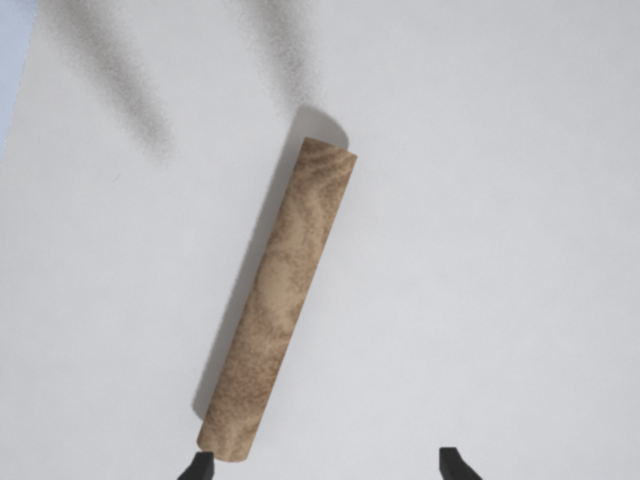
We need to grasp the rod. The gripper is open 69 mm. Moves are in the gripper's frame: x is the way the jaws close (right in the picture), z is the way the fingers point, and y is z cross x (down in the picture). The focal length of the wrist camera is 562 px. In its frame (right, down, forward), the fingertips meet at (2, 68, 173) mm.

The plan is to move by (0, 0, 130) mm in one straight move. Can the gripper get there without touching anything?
No.
